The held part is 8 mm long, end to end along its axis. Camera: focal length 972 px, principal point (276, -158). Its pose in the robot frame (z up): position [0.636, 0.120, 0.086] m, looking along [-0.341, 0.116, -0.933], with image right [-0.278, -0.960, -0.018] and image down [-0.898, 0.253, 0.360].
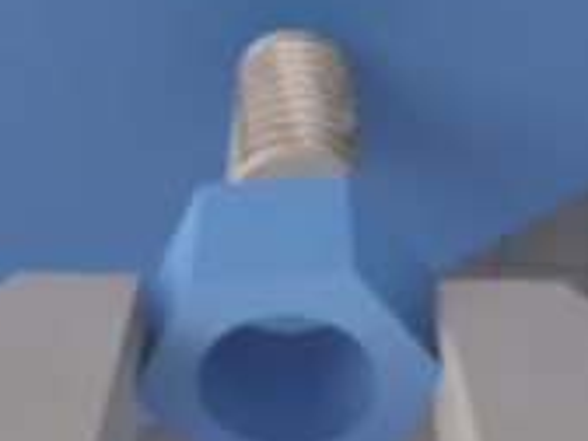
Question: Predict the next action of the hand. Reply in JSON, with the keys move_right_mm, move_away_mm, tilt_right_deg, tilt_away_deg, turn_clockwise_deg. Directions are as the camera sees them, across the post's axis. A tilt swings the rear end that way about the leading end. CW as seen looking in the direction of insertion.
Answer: {"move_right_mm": 0.3, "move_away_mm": 0.0, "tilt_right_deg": 0, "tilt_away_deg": 0, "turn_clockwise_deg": 0}
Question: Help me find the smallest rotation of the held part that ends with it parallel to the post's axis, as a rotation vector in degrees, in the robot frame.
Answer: [0, 0, 0]
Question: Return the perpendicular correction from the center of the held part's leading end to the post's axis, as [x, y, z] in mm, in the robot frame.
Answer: [-0.1, -0.3, 0.0]
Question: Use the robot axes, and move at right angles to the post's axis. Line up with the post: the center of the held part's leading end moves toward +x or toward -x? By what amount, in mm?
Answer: 0.1 mm -x
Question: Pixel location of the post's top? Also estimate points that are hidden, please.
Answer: (292, 206)
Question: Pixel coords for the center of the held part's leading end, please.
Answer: (288, 271)
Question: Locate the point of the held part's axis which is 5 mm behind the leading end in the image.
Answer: (287, 334)
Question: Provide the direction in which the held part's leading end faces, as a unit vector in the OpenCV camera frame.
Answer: [0.02, -0.36, 0.93]
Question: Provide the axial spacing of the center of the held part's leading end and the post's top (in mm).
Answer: 6.1
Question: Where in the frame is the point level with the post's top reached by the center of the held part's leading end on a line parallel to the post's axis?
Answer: (288, 206)
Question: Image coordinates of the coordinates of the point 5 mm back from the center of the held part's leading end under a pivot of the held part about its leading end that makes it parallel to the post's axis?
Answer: (287, 334)
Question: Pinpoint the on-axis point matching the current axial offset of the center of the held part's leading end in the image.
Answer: (292, 271)
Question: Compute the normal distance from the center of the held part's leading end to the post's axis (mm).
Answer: 0.3
